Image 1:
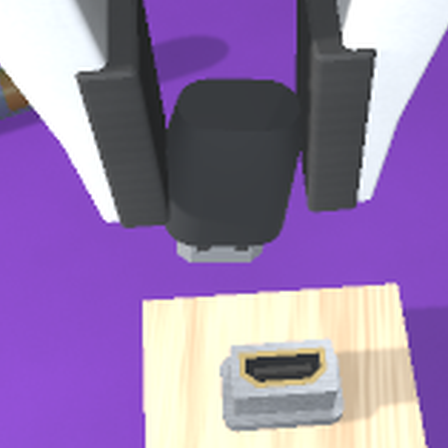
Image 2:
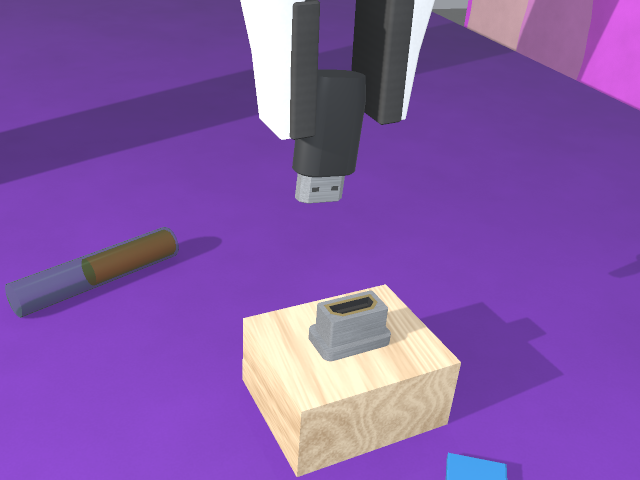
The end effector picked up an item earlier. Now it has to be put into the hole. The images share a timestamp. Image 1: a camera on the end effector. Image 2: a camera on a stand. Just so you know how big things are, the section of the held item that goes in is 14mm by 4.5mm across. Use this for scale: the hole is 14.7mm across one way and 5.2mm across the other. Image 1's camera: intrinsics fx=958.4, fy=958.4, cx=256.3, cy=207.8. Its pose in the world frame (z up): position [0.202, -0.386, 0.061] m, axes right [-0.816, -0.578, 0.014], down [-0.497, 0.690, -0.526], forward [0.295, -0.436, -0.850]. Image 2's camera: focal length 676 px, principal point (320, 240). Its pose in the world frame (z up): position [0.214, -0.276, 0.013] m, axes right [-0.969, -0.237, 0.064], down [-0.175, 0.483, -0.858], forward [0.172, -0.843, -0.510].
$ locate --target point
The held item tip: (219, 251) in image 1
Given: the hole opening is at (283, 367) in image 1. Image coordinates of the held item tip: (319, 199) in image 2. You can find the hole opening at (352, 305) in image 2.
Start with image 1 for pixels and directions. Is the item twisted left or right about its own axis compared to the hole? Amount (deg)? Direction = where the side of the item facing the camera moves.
0 deg
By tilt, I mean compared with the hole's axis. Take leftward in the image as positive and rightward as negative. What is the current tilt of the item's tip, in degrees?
5°
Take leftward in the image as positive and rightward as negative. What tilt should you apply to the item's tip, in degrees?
-5°
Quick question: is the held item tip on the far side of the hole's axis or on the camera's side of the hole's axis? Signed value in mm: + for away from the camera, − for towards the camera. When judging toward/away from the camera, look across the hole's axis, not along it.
5.0
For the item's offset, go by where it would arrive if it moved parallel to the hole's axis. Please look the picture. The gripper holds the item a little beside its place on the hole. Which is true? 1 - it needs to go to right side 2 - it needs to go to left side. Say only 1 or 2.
1
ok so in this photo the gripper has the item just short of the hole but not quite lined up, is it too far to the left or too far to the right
too far to the left
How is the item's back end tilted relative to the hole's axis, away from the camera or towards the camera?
Away
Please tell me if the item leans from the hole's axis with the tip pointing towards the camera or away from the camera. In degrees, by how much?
Towards, 4 deg
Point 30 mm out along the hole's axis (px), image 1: (289, 299)
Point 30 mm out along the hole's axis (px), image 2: (361, 223)
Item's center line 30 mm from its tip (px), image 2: (333, 97)
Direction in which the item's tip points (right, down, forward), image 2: [-0.12, 0.90, 0.42]
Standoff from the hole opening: 36.9 mm
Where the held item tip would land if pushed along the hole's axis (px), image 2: (312, 302)
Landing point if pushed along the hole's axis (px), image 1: (223, 342)
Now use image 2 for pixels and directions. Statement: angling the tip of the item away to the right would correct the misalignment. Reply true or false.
true
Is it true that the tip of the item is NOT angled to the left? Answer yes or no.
no
